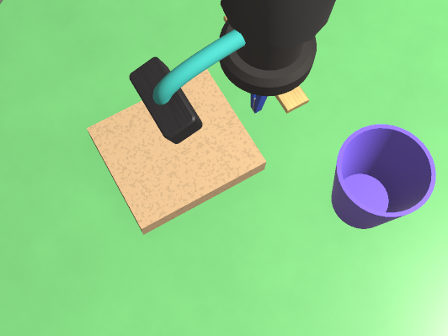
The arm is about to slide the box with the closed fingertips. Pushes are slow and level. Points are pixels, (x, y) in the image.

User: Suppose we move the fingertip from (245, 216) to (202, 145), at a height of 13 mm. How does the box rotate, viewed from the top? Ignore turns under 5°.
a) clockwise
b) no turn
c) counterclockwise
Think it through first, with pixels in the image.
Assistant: In the image, it goes mostly up.
The center of mass is at (176, 149).
The push's line passes right of the center of mass.
Pushing up, right of the center of mass, turns it counterclockwise.
Answer: c
